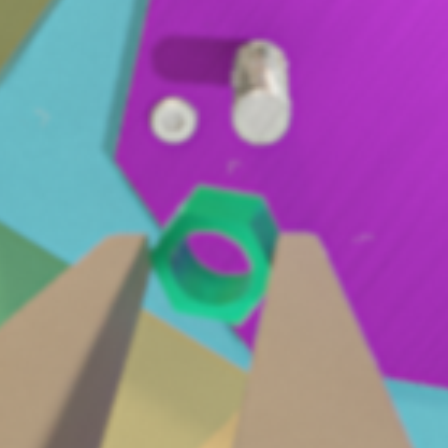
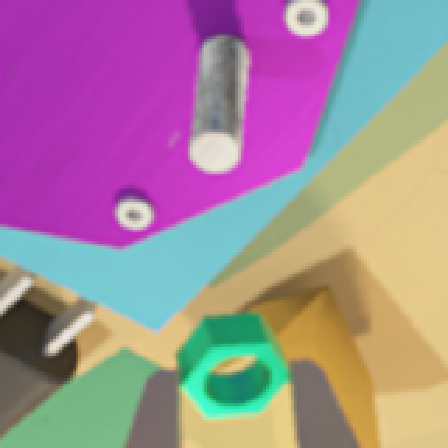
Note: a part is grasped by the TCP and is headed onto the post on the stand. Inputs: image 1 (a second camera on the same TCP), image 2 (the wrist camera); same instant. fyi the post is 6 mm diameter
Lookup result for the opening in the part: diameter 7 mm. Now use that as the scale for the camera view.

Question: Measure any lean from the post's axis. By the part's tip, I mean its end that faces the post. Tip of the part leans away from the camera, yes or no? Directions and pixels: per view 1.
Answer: No
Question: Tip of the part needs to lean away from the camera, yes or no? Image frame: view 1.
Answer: Yes
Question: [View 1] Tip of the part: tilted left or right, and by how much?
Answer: Right by 14°
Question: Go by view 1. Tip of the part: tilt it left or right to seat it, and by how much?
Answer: Left by 14°
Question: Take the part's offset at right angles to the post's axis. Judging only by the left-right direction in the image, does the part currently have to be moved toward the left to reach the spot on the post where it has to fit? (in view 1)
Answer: No
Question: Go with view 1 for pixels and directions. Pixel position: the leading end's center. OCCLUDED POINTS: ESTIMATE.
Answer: (227, 238)
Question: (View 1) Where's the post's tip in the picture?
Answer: (261, 118)
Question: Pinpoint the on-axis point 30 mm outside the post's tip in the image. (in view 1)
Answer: (264, 236)
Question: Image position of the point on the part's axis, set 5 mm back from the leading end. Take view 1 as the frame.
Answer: (211, 268)
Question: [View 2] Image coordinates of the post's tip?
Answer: (214, 152)
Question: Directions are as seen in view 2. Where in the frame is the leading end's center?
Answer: (227, 347)
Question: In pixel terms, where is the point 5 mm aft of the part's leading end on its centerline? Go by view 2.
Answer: (237, 381)
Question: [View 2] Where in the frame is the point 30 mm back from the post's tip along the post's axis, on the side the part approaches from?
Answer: (196, 347)
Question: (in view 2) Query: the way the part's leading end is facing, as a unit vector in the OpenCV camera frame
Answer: [-0.19, -0.71, 0.68]
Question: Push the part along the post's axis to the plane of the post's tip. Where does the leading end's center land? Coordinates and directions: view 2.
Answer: (242, 152)
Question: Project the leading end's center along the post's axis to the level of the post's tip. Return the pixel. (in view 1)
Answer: (231, 119)
